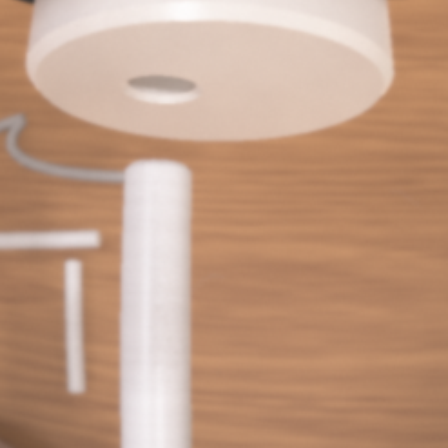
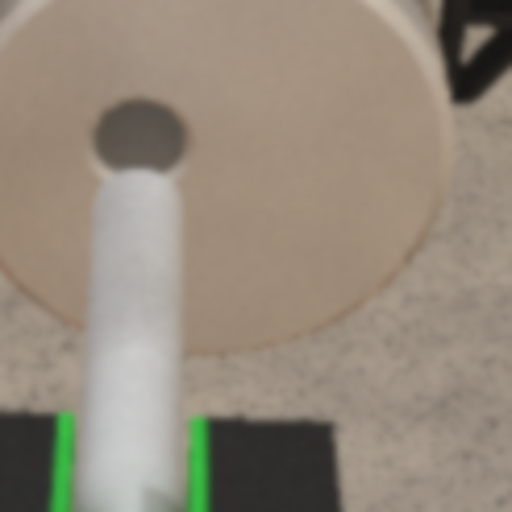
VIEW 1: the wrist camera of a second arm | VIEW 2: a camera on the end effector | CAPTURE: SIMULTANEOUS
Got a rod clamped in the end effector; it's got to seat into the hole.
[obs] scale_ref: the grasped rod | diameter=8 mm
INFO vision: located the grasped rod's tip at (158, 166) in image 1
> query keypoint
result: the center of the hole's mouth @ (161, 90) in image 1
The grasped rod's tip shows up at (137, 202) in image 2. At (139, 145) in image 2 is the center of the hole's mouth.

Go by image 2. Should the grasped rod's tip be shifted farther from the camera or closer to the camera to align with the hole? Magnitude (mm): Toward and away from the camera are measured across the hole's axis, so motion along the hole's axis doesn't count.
0.0 mm
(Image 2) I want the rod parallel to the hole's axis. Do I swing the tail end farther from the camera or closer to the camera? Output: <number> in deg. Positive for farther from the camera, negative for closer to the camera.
0
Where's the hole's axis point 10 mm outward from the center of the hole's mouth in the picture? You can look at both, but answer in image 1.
(158, 168)
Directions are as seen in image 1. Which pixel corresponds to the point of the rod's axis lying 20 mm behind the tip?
(155, 333)
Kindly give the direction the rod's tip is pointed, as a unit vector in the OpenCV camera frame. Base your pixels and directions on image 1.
[-0.02, -0.93, 0.36]
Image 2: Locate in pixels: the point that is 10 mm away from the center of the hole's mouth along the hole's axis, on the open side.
(137, 204)
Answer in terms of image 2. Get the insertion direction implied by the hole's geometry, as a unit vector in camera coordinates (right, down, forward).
[0.07, -0.61, 0.79]
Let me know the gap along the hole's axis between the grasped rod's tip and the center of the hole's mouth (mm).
9.8
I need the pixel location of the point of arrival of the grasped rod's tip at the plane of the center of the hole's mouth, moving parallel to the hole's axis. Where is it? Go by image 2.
(139, 145)
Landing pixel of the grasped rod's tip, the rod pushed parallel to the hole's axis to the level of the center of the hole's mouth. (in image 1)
(161, 90)
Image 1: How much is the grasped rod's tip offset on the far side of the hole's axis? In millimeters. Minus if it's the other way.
0.0
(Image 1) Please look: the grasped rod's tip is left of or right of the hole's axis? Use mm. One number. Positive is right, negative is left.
0.0
